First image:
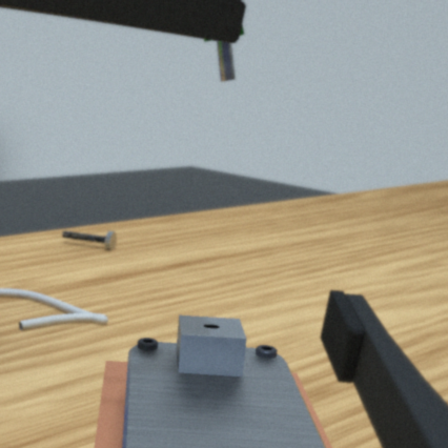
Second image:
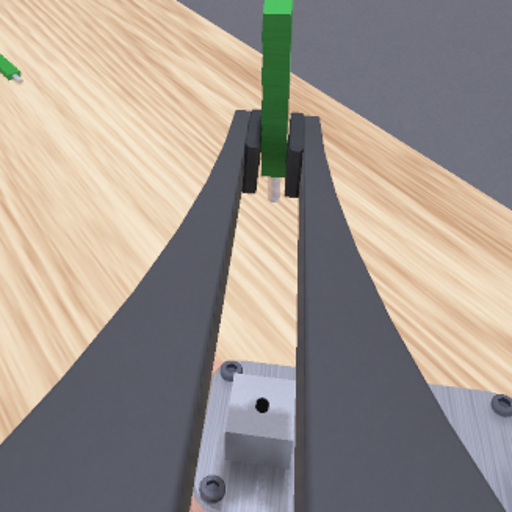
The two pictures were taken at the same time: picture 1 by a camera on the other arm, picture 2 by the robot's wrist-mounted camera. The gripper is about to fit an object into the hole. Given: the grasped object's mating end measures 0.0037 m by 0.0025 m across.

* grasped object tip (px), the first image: (228, 80)
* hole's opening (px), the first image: (211, 326)
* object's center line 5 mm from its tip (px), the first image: (226, 59)
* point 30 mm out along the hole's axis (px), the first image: (222, 218)
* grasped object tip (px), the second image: (273, 195)
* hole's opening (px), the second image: (262, 405)
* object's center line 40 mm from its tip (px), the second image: (278, 17)
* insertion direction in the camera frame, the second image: [-0.01, 0.84, 0.54]
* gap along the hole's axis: 64.1 mm
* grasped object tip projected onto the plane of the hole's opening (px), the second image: (258, 410)
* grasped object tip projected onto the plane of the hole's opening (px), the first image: (204, 325)

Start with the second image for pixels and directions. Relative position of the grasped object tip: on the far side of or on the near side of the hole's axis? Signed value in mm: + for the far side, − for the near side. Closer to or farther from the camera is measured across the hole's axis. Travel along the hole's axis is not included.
-1.7

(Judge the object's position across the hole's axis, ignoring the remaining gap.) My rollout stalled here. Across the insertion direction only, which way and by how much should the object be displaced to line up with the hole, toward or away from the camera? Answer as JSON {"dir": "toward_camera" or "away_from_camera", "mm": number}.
{"dir": "away_from_camera", "mm": 1.7}

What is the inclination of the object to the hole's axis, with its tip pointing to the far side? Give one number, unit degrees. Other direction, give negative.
11

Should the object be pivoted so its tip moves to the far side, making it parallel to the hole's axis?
no

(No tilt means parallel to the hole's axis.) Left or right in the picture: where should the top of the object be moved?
Right

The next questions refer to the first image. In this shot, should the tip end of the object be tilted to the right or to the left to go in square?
It should be tilted to the left.

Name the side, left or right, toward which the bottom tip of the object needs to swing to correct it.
left
